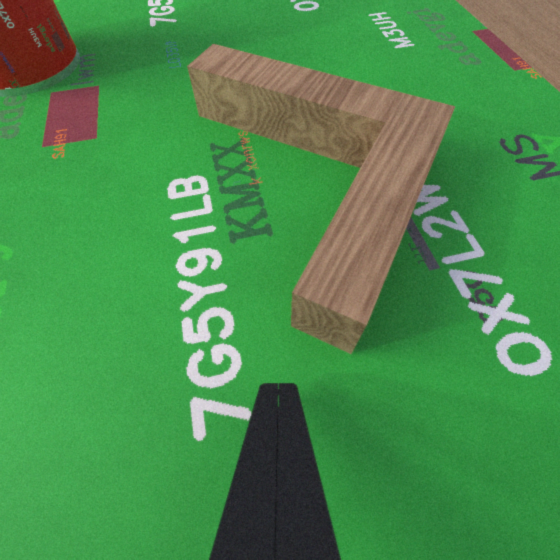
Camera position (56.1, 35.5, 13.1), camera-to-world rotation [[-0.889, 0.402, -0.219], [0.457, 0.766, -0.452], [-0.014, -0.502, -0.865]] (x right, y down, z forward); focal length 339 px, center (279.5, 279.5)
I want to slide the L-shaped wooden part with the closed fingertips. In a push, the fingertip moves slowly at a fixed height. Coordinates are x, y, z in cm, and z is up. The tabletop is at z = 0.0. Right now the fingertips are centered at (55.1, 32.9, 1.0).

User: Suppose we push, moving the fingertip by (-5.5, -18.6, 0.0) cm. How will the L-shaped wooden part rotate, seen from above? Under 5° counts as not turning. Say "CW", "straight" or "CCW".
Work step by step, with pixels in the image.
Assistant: The push goes from (278, 386) to (222, 79).
In the image, it goes mostly up.
The center of mass is at (332, 153). Projected to the push's height, it's at (331, 161).
The push's line passes left of the center of mass.
Pushing up, left of the center of mass, turns it clockwise.
Answer: CW

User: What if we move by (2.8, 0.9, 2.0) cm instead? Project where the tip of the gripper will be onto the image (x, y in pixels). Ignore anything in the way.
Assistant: (200, 448)

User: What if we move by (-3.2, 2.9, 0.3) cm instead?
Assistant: (407, 419)

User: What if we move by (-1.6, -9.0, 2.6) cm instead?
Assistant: (213, 157)

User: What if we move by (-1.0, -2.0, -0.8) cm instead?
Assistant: (278, 334)
